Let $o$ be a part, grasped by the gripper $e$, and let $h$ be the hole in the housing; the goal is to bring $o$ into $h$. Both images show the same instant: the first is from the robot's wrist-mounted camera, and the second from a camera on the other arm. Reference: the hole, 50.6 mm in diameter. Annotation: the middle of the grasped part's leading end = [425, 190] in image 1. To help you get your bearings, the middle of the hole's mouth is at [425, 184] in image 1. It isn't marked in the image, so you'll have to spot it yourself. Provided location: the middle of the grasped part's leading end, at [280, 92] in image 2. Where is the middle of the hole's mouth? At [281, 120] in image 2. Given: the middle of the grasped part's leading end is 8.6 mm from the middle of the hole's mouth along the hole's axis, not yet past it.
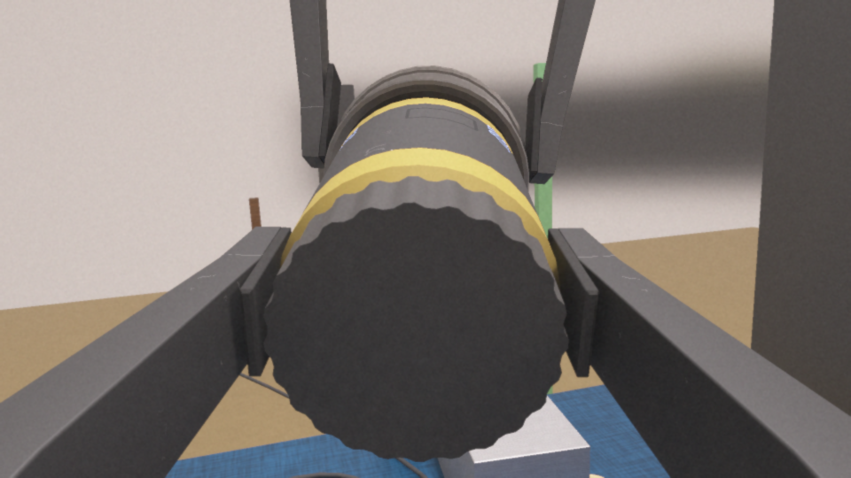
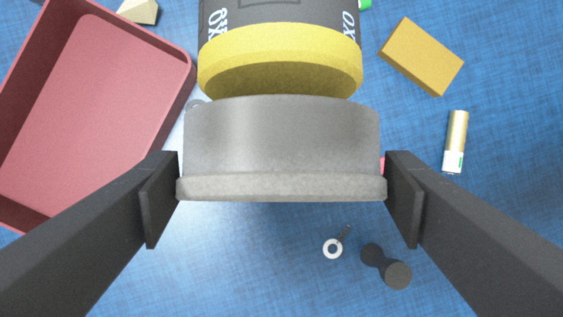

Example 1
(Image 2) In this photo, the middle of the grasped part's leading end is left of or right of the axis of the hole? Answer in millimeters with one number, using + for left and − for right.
0
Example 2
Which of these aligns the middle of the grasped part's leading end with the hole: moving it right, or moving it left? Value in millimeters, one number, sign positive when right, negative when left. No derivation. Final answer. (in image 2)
0
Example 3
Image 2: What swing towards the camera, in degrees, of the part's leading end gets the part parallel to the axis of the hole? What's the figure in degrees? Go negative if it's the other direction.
-3
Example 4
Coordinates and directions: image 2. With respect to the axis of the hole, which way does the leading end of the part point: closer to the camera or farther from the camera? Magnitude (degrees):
Closer, 3 deg
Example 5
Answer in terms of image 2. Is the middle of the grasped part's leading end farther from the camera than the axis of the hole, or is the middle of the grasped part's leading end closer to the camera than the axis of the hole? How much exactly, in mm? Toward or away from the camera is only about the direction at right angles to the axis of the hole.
Closer, 1 mm
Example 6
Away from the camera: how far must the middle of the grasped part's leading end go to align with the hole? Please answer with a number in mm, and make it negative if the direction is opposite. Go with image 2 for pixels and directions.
1
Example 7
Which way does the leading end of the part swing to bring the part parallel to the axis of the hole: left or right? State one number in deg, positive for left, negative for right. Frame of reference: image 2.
1
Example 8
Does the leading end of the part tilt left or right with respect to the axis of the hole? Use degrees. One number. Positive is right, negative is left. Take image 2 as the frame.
1
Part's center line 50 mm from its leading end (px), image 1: [419, 276]
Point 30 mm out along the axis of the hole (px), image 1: [420, 218]
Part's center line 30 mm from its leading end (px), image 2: [278, 1]
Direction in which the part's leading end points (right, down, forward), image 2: [0.02, 0.98, -0.18]
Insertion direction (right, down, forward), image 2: [0.00, 0.99, -0.12]
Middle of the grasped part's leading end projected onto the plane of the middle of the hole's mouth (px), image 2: [280, 120]
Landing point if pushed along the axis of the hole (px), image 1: [426, 181]
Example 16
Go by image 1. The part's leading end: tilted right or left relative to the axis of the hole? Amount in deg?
Left, 1 deg
